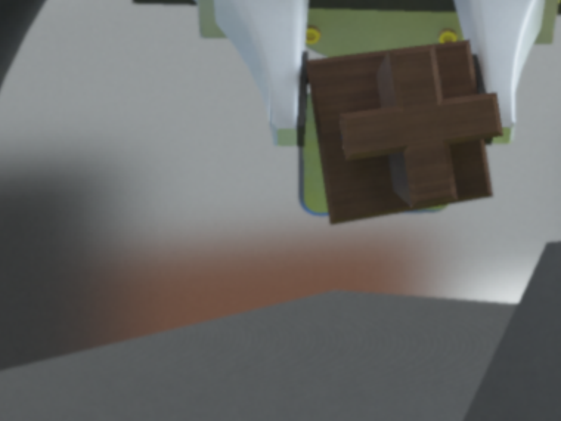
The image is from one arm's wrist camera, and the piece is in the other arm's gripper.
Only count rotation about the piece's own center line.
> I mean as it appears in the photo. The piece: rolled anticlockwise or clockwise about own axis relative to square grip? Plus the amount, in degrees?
8° anticlockwise

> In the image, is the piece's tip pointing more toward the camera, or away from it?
Toward

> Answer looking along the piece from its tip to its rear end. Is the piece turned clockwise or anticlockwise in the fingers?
Anticlockwise
